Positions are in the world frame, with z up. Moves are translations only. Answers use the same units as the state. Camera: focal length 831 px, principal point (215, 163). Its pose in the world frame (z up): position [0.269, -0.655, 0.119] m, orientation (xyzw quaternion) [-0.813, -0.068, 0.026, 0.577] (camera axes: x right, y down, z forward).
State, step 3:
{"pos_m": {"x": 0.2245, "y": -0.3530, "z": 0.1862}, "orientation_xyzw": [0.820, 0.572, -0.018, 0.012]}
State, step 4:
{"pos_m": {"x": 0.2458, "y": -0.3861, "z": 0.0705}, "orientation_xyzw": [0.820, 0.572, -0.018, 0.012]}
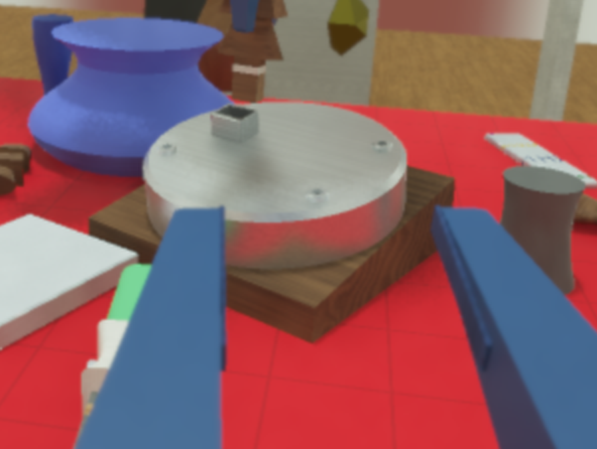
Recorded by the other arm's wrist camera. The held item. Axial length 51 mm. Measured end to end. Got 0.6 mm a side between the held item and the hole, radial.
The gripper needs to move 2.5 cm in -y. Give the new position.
{"x": 0.2458, "y": -0.4111, "z": 0.0705}

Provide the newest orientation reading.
[0.820, 0.572, -0.018, 0.012]
